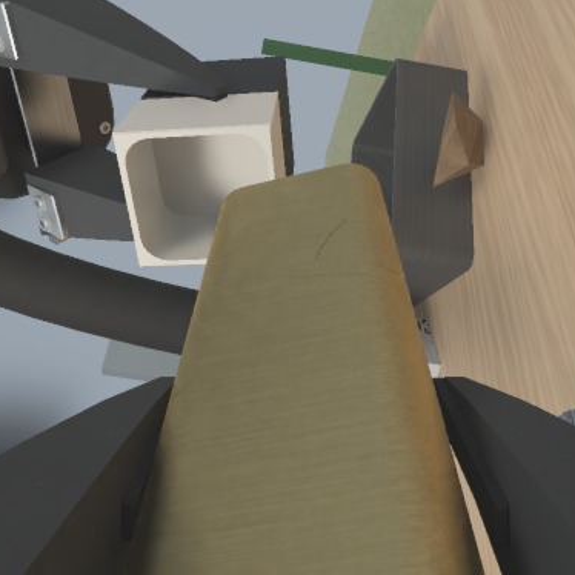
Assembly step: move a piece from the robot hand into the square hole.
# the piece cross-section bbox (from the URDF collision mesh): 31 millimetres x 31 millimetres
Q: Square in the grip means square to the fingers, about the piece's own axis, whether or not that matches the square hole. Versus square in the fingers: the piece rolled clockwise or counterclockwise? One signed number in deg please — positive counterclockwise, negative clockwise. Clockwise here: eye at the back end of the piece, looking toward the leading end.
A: 13.4

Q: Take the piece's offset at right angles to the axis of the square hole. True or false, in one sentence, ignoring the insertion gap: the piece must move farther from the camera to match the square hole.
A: True, it must move farther from the camera.

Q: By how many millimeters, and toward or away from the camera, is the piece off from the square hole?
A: 6.7 mm toward the camera.

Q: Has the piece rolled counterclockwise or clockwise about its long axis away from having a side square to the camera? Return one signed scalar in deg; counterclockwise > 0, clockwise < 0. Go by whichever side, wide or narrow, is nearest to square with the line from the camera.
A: 12.9

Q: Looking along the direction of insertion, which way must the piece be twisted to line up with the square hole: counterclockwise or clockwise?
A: clockwise

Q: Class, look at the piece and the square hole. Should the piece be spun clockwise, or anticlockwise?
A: clockwise

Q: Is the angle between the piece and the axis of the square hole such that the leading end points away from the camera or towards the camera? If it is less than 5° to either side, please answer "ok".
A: ok

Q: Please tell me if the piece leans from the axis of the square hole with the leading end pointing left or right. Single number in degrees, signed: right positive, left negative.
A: -1.2

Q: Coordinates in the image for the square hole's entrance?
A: [201, 200]

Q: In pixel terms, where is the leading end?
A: [312, 243]

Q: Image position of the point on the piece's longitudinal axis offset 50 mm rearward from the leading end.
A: [317, 465]

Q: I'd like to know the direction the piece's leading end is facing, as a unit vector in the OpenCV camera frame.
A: [0.03, -0.35, 0.94]

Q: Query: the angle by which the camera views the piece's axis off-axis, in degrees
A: 31.3°

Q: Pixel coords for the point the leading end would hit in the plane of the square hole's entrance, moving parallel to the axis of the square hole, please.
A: [313, 196]

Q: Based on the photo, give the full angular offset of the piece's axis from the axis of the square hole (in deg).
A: 2.6°
